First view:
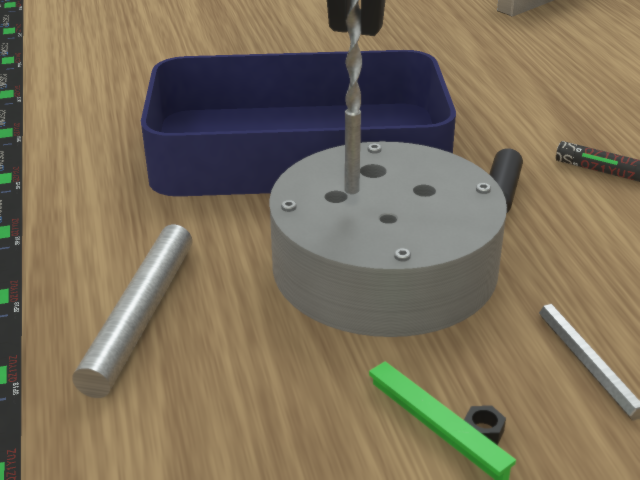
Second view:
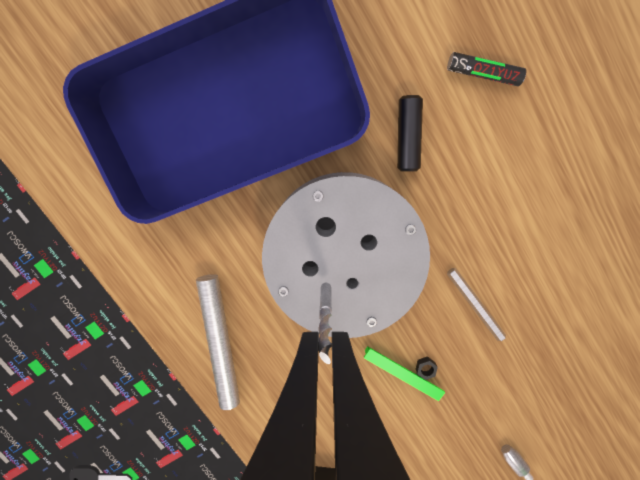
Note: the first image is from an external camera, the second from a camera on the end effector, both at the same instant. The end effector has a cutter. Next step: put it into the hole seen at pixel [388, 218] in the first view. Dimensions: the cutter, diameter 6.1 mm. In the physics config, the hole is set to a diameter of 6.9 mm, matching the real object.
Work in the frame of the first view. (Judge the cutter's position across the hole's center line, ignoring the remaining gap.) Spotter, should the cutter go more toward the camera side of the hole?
Yes
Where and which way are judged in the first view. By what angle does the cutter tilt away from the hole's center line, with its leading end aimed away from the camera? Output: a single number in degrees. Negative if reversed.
0
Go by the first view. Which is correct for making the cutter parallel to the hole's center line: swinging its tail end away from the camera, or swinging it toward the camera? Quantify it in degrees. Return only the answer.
0°
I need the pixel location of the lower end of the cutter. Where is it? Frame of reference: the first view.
(352, 191)
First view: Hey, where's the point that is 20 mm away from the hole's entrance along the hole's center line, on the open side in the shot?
(390, 175)
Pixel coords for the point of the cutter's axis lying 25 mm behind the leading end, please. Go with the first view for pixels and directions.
(352, 136)
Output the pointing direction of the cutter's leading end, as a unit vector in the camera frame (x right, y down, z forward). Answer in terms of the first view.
[0.01, 0.82, 0.58]
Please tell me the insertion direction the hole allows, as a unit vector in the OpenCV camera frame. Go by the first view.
[0.01, 0.82, 0.58]
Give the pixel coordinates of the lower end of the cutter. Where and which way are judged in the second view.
(326, 287)
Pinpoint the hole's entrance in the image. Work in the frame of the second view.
(352, 283)
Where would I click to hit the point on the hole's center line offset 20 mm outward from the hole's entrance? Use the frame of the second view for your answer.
(354, 295)
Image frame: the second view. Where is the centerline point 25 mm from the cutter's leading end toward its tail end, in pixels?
(325, 303)
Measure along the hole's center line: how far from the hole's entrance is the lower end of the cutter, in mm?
9.3 mm
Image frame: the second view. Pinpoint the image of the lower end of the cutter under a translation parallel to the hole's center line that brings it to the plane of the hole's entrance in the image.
(326, 282)
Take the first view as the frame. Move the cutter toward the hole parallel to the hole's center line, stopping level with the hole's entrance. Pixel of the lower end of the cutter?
(351, 210)
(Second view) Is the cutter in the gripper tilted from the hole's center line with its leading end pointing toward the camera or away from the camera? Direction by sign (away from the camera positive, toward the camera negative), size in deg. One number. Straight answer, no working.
0
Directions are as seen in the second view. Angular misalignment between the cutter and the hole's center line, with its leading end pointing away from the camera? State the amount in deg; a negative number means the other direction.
0
